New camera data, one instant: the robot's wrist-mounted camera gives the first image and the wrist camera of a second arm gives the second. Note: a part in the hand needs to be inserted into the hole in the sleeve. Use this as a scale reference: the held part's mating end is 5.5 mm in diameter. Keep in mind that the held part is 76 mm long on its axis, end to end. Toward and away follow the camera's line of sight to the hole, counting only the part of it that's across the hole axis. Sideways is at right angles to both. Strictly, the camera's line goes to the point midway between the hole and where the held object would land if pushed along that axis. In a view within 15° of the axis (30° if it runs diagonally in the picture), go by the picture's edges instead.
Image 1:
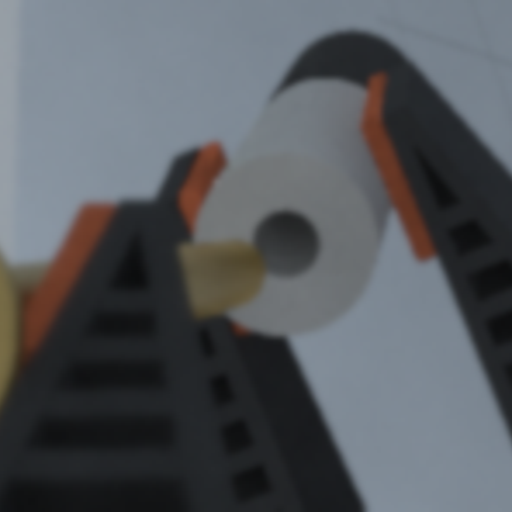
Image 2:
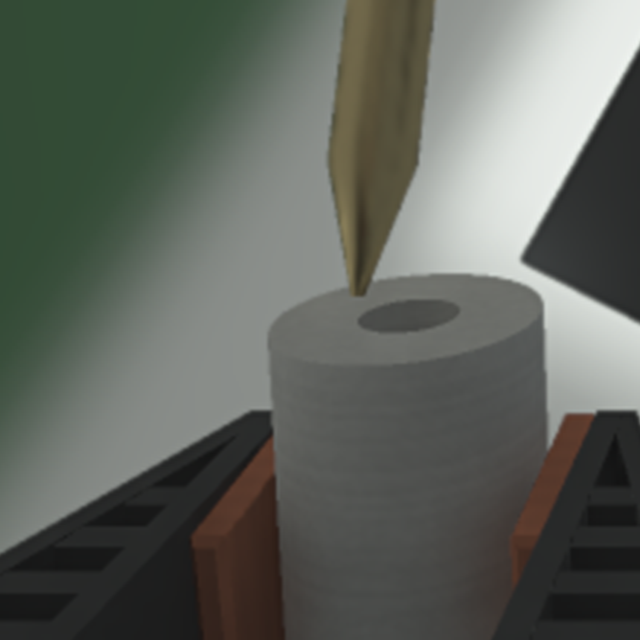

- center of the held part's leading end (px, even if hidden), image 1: [254, 269]
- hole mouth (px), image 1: [285, 244]
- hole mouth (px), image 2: [409, 315]
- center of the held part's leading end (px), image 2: [357, 296]
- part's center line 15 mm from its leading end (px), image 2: [385, 55]
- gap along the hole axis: 1 mm
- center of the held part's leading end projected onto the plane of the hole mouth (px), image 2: [358, 319]
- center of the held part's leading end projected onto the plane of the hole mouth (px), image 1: [257, 263]

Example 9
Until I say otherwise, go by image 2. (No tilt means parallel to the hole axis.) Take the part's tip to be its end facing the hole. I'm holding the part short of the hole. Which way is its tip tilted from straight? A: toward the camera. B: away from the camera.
A

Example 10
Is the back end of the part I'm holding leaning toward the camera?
No.

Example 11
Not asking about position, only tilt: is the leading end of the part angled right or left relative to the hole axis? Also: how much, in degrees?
left, 8.8°

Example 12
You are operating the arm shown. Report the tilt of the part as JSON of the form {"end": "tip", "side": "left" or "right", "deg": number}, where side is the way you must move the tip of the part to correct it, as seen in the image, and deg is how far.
{"end": "tip", "side": "right", "deg": 8.8}

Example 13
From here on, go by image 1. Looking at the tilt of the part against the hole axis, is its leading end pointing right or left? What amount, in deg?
right, 10.1°
